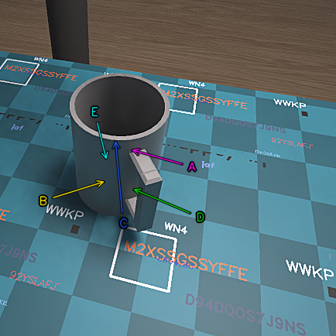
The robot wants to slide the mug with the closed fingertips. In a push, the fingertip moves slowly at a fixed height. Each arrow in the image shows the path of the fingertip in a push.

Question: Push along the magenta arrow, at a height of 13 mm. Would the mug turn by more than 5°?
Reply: Yes.
